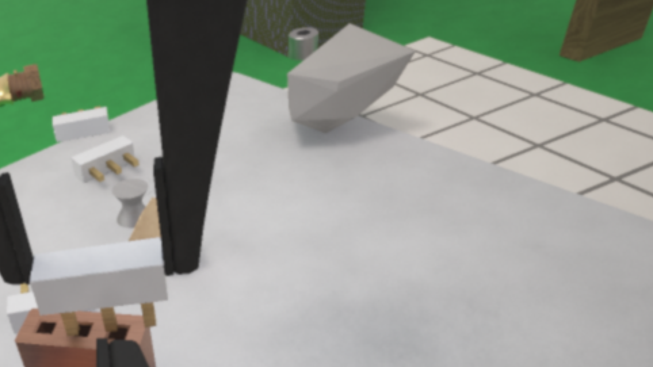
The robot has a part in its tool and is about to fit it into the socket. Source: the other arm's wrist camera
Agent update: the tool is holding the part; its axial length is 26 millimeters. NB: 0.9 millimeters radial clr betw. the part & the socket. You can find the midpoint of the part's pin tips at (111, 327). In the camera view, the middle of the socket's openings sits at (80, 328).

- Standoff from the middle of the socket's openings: 1.4 mm
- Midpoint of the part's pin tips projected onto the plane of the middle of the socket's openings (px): (112, 330)

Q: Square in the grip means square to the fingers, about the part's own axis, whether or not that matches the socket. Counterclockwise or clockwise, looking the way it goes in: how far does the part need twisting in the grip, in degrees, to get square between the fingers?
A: clockwise, 4.3 degrees

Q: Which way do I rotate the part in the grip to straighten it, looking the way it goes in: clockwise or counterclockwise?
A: clockwise

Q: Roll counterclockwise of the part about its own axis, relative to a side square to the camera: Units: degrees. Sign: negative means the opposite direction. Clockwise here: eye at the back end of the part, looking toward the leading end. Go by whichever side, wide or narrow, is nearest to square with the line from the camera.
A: -9.6

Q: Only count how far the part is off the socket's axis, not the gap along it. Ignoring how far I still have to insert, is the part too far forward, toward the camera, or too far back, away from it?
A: It's too far forward.

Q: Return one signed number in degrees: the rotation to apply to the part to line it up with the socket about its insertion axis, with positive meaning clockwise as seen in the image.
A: 14.7

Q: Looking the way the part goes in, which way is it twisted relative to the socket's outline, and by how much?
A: Counterclockwise, 14.7°

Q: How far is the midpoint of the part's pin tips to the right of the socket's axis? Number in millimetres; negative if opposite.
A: 9.3

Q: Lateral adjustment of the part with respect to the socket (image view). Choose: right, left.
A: Left

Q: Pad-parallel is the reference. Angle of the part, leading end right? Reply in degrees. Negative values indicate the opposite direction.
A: 1.2
